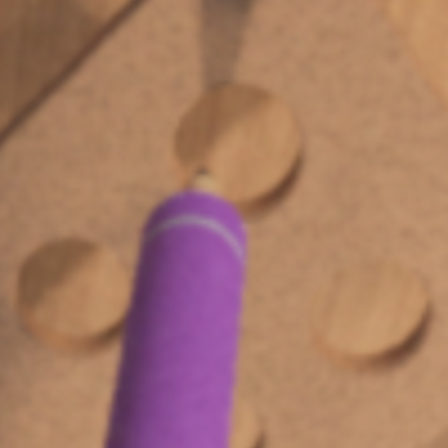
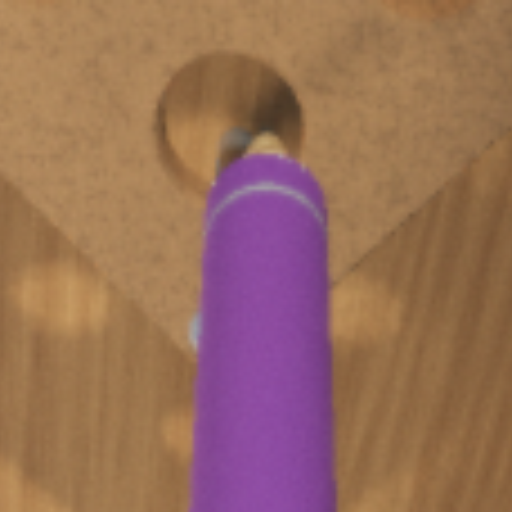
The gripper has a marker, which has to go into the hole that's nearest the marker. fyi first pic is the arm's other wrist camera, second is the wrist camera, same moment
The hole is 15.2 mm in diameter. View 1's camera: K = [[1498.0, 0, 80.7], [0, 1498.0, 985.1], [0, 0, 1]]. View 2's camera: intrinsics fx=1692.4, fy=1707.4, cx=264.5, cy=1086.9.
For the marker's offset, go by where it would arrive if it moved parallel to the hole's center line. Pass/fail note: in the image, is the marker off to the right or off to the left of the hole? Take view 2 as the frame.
Off to the right
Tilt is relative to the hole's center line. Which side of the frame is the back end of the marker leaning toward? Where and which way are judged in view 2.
Right
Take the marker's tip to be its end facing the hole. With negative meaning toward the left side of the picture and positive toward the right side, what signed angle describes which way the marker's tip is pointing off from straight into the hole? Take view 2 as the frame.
-2°
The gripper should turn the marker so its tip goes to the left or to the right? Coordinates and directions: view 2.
So the tip goes to the right.
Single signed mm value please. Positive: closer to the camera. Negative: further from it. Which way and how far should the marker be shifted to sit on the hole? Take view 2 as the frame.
-1.6
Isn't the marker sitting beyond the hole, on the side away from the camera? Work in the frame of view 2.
No
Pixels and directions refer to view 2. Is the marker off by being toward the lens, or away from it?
Toward the lens, 1.6 mm.
